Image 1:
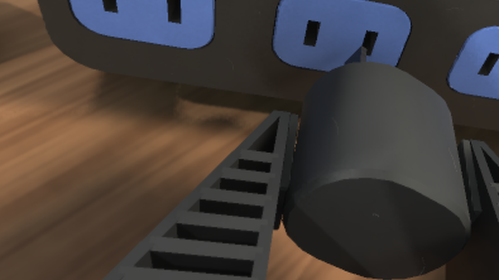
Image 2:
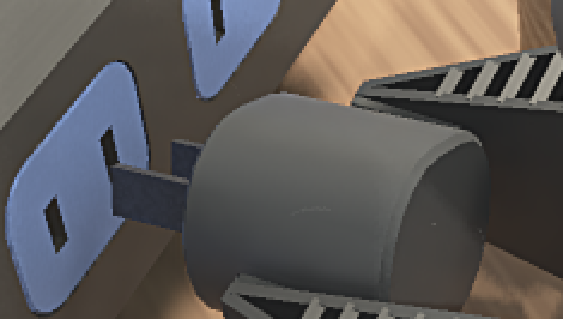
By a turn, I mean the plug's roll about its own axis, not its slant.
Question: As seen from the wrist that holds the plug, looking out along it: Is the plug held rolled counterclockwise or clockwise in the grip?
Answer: clockwise

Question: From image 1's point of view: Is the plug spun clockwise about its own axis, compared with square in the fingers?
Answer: yes

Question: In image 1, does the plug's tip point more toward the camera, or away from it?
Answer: away

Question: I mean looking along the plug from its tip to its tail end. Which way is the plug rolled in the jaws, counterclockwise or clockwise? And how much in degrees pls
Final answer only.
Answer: counterclockwise, 25°

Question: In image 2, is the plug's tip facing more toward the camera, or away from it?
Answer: away

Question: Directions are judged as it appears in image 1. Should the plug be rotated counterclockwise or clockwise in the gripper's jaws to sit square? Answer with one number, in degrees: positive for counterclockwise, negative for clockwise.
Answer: 25
